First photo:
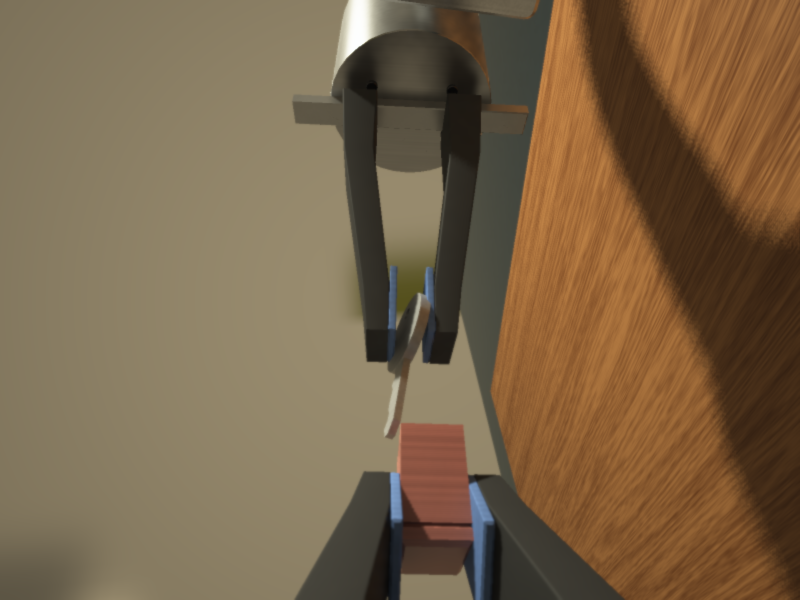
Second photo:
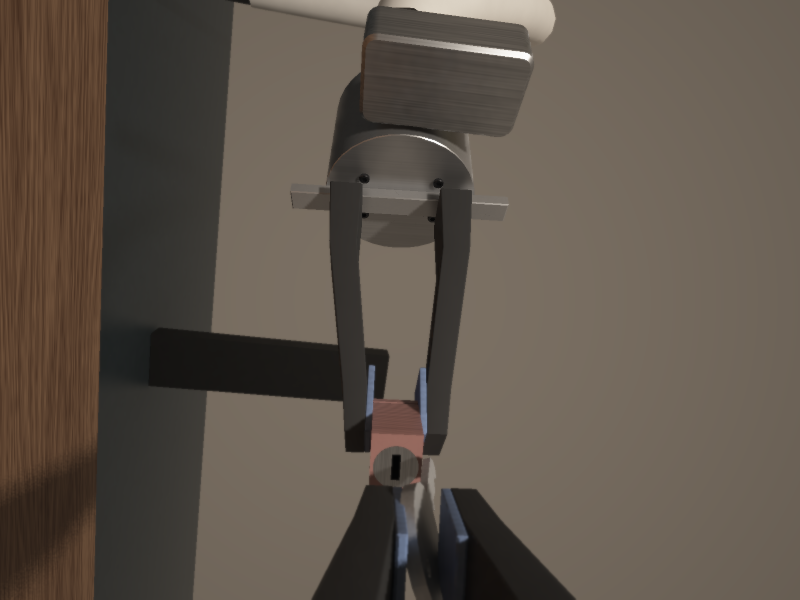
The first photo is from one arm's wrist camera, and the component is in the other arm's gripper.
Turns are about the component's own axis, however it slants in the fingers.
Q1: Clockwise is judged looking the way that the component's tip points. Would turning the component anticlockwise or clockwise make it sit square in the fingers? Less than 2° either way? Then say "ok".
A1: Clockwise
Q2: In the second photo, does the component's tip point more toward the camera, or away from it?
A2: Away
